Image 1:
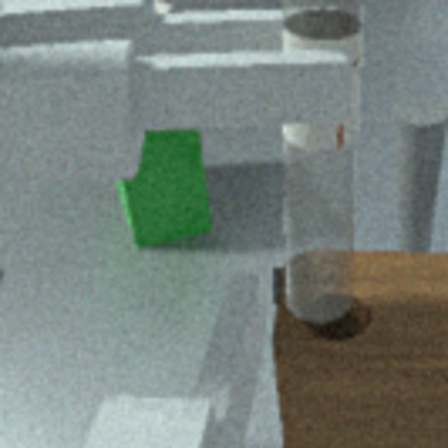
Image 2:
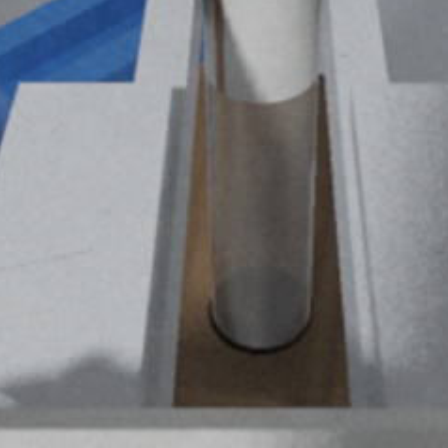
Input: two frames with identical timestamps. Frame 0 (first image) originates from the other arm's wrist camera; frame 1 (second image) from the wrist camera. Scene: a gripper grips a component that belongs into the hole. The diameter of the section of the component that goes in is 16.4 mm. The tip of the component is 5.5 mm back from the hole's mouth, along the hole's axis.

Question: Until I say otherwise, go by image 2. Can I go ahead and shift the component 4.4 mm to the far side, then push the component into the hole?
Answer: Not yet. Tilt the component's upper end 2° to the near side, pivoting on its leading end. Then make that move, and guide it straight in.

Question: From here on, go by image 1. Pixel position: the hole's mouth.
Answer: x=336, y=316

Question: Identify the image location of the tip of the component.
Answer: x=319, y=303

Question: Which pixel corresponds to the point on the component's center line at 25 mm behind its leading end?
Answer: x=319, y=225

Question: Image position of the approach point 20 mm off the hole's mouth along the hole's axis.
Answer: x=335, y=257

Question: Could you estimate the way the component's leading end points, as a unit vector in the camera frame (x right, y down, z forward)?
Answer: [-0.06, 0.78, 0.62]

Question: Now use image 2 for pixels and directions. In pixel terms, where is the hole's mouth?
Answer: x=260, y=309

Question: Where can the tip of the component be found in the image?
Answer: x=261, y=310

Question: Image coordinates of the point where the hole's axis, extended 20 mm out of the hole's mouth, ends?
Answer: x=260, y=228

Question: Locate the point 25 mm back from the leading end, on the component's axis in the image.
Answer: x=261, y=199

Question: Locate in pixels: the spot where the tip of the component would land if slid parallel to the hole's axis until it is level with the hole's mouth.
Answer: x=261, y=331

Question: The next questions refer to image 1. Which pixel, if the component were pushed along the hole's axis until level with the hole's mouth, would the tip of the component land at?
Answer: x=320, y=318

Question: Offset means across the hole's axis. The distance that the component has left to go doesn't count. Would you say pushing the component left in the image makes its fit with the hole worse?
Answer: Yes

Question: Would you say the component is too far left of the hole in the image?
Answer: Yes
